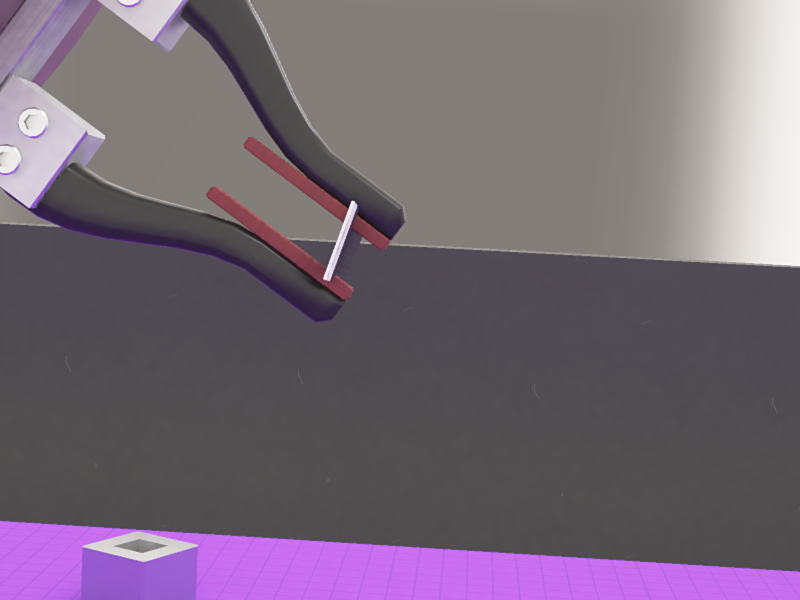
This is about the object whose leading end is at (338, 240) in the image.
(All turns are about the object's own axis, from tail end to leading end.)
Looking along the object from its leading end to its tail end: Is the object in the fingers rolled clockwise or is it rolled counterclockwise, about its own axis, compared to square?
Counterclockwise

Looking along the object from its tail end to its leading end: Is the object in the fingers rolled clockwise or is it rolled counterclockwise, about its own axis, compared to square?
Clockwise

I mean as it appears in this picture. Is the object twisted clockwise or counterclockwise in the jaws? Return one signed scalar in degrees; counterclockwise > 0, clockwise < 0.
17

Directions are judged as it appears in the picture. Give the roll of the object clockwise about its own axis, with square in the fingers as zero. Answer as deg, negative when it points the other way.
-17
